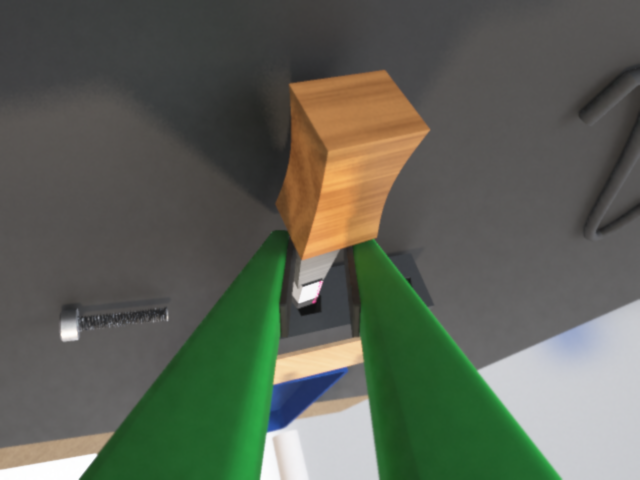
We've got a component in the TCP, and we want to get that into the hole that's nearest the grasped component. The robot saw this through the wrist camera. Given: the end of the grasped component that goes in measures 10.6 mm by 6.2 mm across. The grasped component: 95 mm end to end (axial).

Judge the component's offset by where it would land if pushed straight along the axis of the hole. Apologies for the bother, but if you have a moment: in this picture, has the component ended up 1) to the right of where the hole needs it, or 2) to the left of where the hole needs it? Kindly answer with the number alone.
2
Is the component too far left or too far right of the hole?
left
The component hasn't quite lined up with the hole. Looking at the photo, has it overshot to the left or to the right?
It has overshot to the left.
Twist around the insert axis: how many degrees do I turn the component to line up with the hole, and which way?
8°, clockwise
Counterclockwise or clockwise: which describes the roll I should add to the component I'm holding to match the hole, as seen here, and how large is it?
Clockwise, 8°.
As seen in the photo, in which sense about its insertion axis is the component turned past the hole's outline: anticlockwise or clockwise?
anticlockwise
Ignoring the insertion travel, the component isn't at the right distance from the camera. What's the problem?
It's too close to the camera.
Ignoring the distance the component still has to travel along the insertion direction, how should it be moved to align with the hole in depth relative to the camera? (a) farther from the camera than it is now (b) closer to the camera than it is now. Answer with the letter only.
a
